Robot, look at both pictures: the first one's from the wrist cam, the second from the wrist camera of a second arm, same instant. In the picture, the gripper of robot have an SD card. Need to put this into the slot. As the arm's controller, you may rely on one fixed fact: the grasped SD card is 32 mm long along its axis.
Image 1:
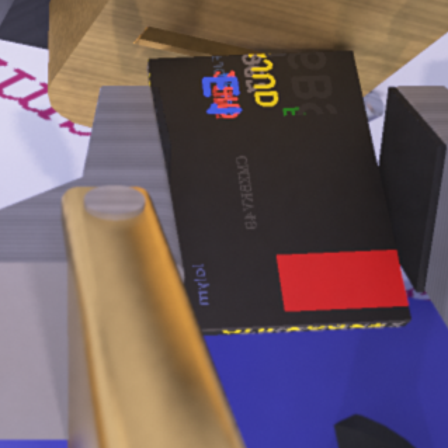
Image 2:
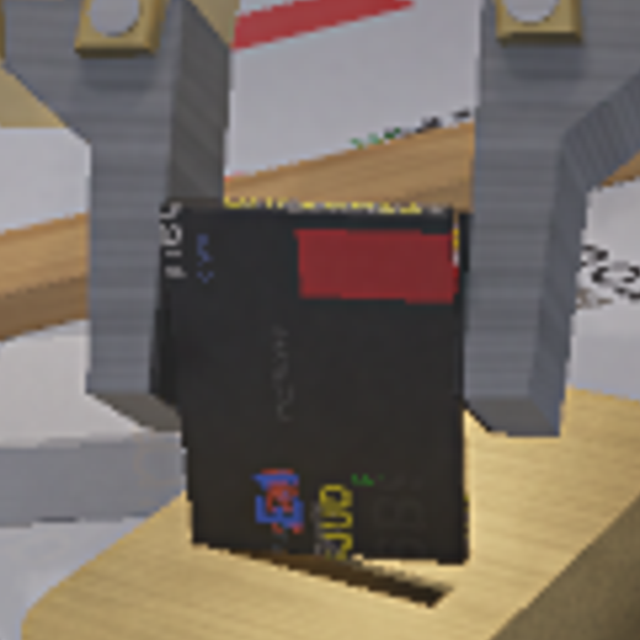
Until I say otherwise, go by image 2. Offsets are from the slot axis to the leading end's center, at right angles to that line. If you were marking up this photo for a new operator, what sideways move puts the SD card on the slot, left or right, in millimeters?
Left, 1.2 mm

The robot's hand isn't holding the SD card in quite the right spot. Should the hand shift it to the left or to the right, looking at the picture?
It should shift it to the left.

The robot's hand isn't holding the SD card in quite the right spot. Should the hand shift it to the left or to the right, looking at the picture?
It should shift it to the left.

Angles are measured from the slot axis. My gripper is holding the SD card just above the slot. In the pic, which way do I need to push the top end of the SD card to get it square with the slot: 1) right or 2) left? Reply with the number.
2

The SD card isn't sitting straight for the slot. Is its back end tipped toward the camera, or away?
Toward

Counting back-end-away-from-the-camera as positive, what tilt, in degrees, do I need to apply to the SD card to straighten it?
2 degrees

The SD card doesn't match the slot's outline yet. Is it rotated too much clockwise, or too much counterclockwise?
It's rotated too much counterclockwise.

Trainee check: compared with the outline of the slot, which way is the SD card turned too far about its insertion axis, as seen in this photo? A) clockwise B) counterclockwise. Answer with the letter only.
B
